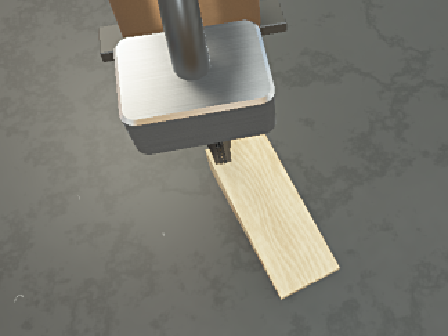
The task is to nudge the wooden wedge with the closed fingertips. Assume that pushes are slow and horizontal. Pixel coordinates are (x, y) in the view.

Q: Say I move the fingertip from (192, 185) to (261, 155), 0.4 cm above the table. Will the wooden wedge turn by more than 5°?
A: Yes.
